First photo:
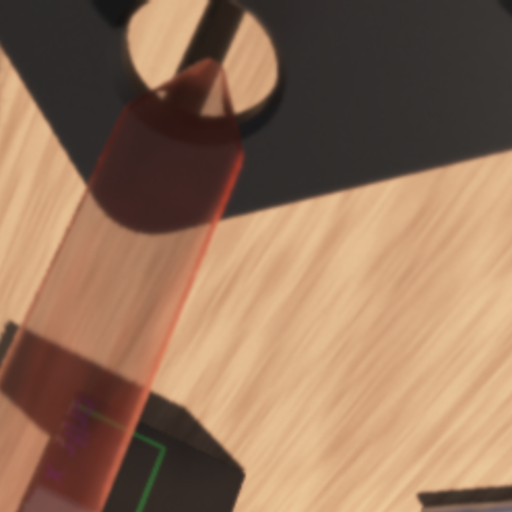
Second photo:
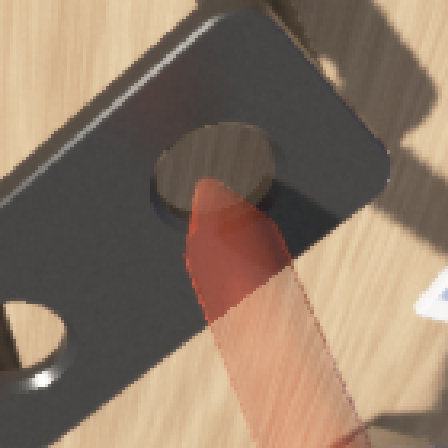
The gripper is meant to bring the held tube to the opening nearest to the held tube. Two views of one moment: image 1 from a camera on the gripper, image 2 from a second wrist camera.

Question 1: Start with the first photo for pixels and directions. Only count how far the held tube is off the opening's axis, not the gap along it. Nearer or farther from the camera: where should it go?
farther
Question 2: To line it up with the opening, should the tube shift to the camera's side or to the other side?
the other side
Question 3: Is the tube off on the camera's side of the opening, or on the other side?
the camera's side
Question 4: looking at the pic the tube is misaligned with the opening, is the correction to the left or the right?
to the left
